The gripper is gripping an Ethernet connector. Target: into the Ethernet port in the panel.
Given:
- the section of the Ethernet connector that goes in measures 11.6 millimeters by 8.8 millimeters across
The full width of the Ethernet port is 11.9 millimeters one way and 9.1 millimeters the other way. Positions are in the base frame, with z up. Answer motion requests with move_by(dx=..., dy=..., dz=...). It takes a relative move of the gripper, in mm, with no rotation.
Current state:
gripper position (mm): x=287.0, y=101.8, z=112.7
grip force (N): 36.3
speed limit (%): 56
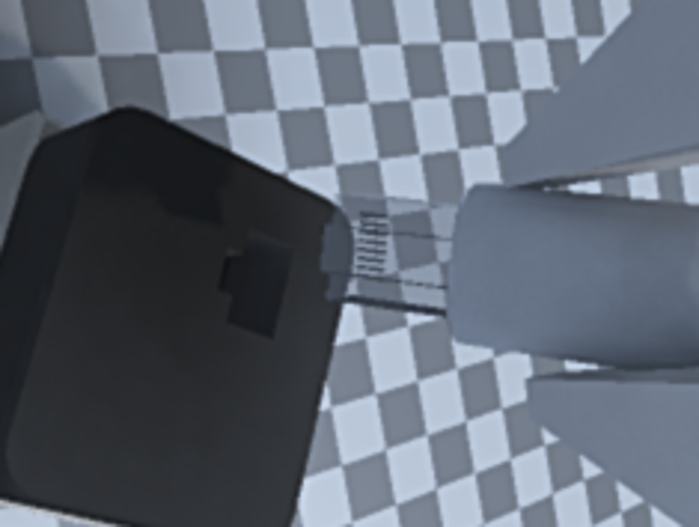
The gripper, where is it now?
x=287.0, y=101.8, z=112.7
